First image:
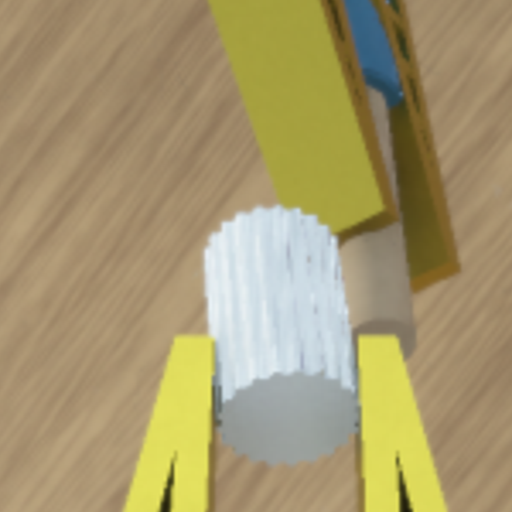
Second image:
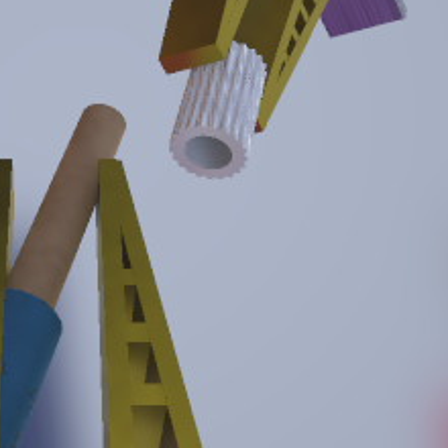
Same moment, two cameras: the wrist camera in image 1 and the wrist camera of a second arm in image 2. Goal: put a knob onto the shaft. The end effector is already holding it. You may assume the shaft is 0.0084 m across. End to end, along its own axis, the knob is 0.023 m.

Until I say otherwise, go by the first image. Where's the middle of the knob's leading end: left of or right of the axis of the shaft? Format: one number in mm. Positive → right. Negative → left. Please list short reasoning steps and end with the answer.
Leading end at (271, 255), shaft at (380, 343)
Gap along the axis ≈ 0.5 mm
Pushed straight on, it lands at (271, 252)
Its miss has a component of 101.9 px left
Scale that way ≈ 9.01 px/mm
Offset = 101.9 / 9.01 = 11.3 mm
So: -11.3
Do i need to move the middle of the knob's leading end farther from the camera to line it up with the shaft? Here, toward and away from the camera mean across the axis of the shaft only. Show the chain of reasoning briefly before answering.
The first image: leading end at (271, 255), shaft at (380, 343)
The second image: leading end at (207, 152), shaft at (103, 121)
Let g be the gap along the axis, d the offset away from the first image's camera, and s the offset to the right in the first image
s ≈ -11.3 mm
In the first image it looks -10.7 mm out along the axis: 0.74 g + 0.67 d + 0.03 s = -10.7
In the second image it looks 2.0 mm out along the axis: 0.72 g - 0.47 d + 0.51 s = 2.0
Solving: g = 0.4 mm, d = -15.9 mm
So: Yes
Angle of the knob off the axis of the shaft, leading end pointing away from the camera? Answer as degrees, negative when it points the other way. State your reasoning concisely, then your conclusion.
Leading end at (271, 255)
20 mm back along its center line: (287, 396)
If it were straight, that would be at (277, 396)
The difference has a component of 0.4 px farther from the camera
At about 6.71 px/mm, that's 0.4 / 6.71 = 0.1 mm
Its tail end leans asin(0.1 / 20) = 0° that way
So: 0
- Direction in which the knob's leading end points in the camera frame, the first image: [-0.11, -0.70, 0.71]
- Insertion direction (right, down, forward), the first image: [-0.06, -0.70, 0.71]
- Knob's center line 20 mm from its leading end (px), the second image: (226, 78)
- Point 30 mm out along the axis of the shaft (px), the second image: (145, 23)
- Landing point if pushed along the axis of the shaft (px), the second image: (207, 154)
